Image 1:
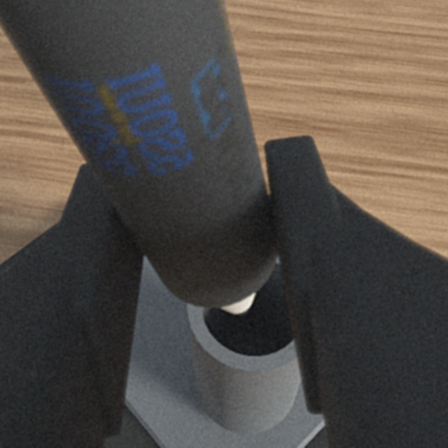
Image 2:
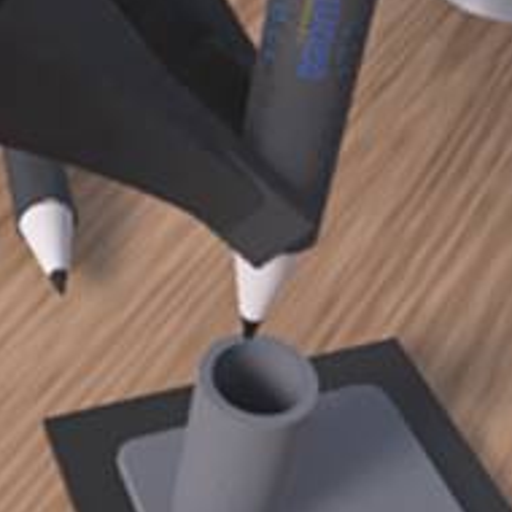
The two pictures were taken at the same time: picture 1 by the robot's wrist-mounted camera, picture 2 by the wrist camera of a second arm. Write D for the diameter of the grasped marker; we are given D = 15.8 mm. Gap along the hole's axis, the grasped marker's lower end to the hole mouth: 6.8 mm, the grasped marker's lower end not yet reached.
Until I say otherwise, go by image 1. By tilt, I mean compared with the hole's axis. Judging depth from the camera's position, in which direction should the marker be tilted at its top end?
Away from the camera's position
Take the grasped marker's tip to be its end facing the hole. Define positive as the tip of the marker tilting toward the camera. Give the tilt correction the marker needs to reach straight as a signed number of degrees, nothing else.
3
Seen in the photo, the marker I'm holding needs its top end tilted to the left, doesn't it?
No
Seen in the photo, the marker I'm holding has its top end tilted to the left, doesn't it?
Yes
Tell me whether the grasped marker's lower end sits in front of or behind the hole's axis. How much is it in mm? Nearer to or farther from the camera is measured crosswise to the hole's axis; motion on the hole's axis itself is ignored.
in front, 4 mm
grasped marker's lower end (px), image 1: (242, 311)
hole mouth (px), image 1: (253, 304)
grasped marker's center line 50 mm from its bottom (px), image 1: (169, 136)
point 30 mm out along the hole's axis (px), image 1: (261, 216)
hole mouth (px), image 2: (258, 378)
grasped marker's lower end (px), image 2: (247, 338)
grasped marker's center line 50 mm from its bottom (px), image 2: (301, 92)
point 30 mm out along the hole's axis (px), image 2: (287, 262)
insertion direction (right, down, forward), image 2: [-0.06, 0.74, 0.67]
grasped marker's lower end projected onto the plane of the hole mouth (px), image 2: (241, 362)
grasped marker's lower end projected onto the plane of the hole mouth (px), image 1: (241, 327)
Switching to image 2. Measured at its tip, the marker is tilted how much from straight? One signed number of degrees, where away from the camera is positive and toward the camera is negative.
-9°
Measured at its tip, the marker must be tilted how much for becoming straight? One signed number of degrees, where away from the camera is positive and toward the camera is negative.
+9°
